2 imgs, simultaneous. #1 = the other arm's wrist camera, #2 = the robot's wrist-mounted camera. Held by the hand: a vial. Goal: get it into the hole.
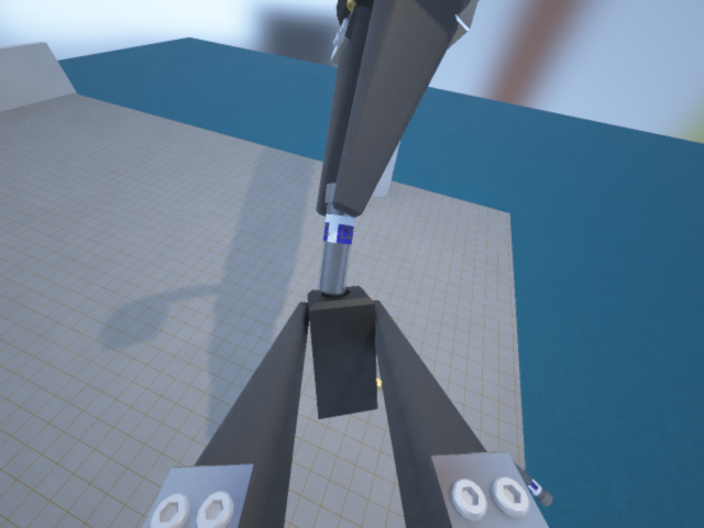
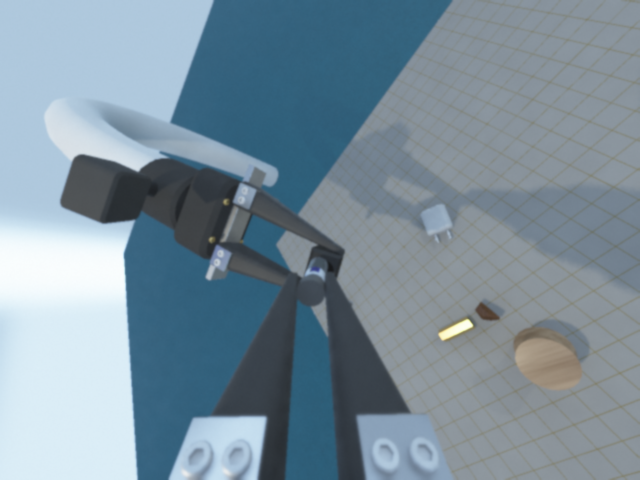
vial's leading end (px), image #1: [330, 291]
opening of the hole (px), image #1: [335, 292]
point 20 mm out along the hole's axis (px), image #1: [333, 251]
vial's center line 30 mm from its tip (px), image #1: [339, 226]
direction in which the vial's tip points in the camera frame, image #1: [-0.14, 0.98, 0.15]
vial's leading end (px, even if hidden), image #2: [318, 265]
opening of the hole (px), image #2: [324, 270]
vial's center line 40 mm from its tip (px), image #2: [311, 288]
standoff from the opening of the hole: 2.2 mm
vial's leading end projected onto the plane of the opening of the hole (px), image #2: [319, 265]
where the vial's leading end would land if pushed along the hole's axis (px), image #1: [331, 296]

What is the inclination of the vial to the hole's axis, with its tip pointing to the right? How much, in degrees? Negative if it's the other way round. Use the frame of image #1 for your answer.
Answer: -11

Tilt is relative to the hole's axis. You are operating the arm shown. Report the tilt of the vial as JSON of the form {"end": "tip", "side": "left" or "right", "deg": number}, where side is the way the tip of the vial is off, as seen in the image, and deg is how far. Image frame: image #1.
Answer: {"end": "tip", "side": "left", "deg": 11}

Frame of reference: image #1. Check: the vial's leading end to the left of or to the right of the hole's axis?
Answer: left

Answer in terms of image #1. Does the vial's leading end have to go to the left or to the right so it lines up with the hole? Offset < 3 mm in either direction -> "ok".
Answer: ok

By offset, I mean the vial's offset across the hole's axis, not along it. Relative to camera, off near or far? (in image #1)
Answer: Near
